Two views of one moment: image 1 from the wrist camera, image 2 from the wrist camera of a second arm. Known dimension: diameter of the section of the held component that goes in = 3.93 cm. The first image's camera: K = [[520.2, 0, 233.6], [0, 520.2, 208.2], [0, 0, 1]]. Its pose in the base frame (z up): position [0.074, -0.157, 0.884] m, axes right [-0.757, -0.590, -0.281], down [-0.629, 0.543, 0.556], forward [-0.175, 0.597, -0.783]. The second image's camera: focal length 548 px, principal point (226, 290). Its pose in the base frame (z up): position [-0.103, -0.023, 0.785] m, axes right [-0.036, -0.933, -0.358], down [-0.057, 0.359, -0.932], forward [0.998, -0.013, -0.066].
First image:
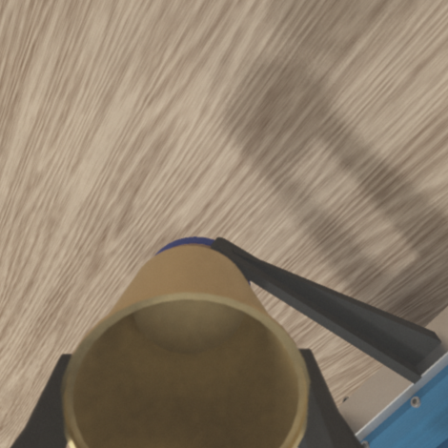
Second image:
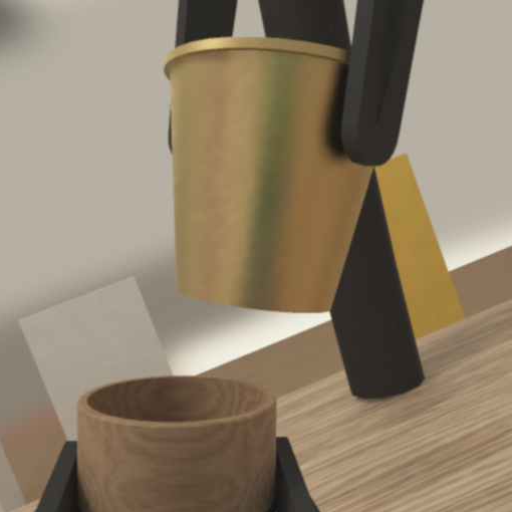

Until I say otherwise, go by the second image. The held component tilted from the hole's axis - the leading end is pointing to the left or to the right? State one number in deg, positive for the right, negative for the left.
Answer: -6.7

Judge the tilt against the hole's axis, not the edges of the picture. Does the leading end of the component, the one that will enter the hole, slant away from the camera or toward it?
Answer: away

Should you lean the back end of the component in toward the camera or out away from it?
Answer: away

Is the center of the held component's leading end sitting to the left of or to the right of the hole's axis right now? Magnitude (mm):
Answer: right, 18 mm

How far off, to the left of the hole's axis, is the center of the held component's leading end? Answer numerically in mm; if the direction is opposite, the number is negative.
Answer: -18

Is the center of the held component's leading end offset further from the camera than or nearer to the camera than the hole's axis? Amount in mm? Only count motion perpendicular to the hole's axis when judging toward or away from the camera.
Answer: further, 11 mm
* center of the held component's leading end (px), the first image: (189, 302)
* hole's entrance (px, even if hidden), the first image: (188, 322)
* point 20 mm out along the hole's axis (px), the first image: (181, 352)
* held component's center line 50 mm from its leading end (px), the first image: (187, 396)
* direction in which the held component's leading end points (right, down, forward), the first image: [-0.07, -0.27, 0.96]
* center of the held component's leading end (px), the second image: (253, 298)
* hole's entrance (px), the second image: (178, 395)
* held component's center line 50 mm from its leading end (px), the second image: (279, 96)
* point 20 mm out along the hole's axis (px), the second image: (178, 311)
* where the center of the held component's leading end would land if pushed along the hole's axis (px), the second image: (252, 385)
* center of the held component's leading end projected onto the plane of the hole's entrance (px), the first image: (197, 272)

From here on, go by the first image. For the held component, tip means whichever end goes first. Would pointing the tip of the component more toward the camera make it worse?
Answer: No
